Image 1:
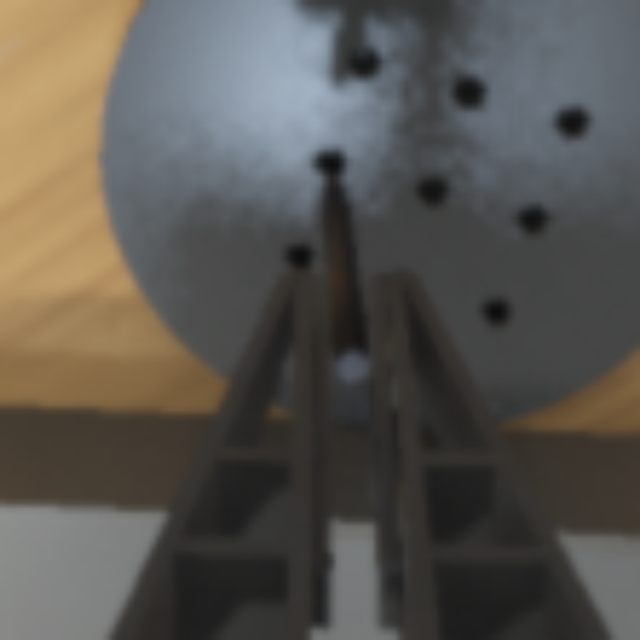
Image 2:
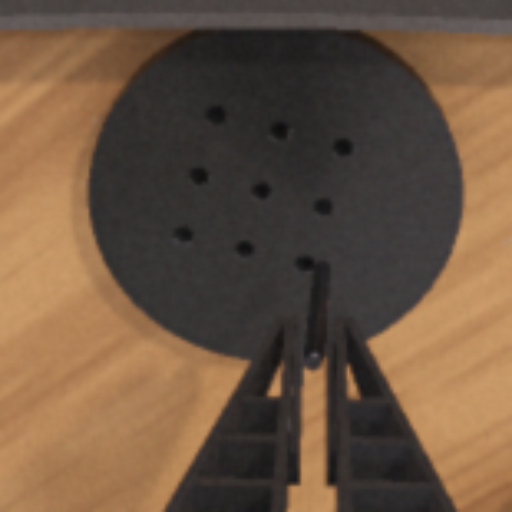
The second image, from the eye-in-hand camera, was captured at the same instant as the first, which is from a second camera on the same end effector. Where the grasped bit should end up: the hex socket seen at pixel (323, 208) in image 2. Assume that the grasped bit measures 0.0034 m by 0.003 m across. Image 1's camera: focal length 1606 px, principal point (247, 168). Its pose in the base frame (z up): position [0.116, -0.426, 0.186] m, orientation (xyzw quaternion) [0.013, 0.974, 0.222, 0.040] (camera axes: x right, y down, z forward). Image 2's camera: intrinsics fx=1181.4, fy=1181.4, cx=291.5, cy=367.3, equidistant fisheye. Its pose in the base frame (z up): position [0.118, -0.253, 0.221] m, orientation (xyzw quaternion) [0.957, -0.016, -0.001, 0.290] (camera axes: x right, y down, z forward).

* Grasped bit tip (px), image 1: (333, 192)
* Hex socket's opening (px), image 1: (331, 164)
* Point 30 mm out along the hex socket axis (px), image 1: (323, 302)
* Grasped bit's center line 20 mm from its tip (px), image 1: (345, 296)
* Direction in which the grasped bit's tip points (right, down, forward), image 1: [-0.01, -0.45, 0.89]
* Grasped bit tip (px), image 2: (322, 267)
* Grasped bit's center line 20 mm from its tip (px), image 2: (316, 325)
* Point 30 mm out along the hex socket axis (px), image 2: (328, 289)
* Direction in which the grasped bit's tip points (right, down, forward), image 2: [0.07, -0.54, 0.84]
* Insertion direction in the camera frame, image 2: [-0.01, -0.55, 0.83]
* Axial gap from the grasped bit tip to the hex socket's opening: 15.2 mm
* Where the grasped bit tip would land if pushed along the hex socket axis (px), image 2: (320, 228)
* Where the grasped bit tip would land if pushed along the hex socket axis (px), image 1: (336, 130)
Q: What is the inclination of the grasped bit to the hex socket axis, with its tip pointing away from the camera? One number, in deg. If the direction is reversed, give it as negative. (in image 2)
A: 2
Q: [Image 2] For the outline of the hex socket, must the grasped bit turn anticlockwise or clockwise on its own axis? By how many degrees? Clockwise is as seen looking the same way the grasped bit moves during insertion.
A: Can't tell exactly from this view: probably between 54 deg clockwise and 7 deg clockwise. I'd look again from closer, or from another side.
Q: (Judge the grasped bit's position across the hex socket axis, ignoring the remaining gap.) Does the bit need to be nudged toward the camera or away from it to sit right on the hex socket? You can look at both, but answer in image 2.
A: Toward it
